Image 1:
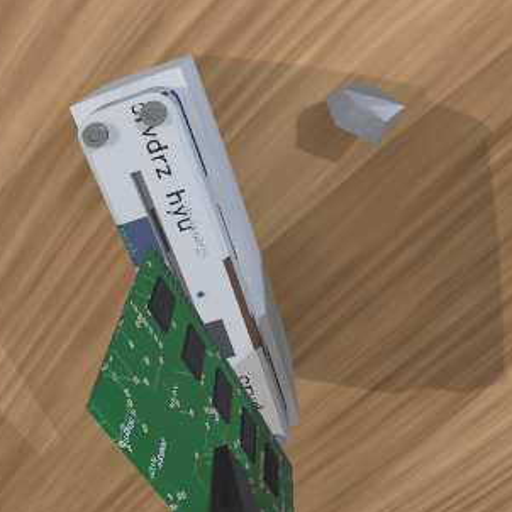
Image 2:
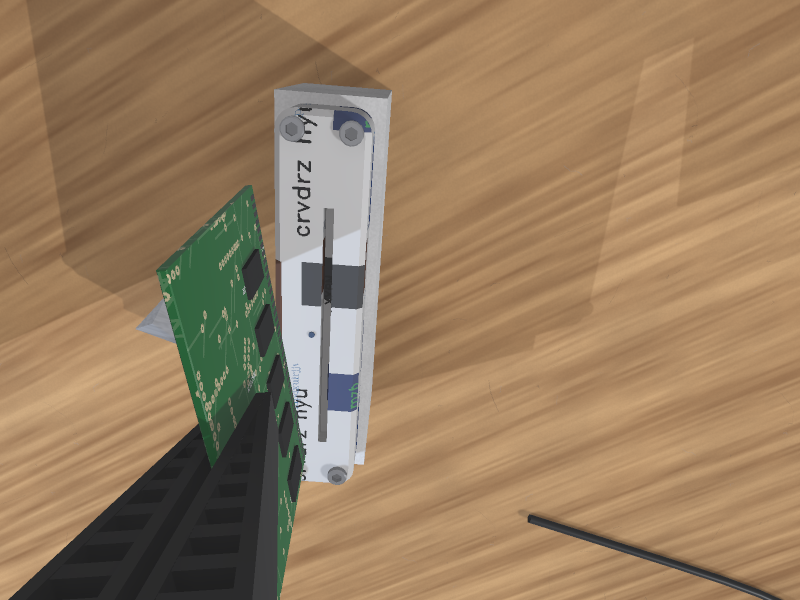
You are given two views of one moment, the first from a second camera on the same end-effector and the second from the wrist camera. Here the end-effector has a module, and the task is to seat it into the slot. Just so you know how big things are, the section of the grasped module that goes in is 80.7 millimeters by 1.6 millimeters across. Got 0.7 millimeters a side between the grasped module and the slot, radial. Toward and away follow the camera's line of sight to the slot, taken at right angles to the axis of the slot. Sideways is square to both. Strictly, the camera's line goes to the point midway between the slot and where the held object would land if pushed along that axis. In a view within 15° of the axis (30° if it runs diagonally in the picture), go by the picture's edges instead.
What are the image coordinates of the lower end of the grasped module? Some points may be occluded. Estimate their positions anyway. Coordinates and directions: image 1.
(229, 368)
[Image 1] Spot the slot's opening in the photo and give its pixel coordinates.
(186, 298)
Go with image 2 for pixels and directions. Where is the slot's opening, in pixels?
(325, 335)
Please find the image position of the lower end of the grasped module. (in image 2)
(278, 334)
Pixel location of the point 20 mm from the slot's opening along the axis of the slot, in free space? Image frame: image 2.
(315, 366)
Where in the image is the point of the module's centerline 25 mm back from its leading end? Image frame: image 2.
(261, 383)
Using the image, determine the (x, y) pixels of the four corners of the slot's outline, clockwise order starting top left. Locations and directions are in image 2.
(323, 209), (334, 210), (326, 441), (317, 440)
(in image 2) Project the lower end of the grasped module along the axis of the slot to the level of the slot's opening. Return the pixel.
(295, 298)
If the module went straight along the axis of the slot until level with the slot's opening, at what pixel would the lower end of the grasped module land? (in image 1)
(229, 322)
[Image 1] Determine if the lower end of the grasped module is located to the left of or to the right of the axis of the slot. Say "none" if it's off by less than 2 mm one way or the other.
Right
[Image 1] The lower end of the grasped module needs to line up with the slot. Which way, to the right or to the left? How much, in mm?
Left, 13.2 mm
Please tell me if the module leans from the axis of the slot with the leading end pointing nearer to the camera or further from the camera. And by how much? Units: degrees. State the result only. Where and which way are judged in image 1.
Nearer, 1°
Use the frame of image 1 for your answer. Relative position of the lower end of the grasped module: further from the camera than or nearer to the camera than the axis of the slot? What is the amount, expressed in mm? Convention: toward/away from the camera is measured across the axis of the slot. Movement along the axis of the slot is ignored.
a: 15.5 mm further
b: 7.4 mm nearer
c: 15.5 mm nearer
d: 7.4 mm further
d
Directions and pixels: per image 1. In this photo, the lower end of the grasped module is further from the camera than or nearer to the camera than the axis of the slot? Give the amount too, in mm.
Further, 7.4 mm
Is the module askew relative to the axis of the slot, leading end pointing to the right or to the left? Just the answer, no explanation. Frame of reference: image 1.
Right
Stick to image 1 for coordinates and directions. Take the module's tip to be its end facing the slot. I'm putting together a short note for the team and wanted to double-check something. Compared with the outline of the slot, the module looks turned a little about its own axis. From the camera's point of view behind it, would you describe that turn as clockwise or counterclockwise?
Counterclockwise
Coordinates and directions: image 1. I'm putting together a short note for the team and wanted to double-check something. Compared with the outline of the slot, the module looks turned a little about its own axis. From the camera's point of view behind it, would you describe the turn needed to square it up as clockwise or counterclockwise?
Clockwise
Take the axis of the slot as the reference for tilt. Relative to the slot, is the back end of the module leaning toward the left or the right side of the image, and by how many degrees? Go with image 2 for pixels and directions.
Toward the right side, 3 degrees
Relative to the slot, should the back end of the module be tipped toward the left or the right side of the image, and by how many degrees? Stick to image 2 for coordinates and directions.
Toward the left side, 3 degrees
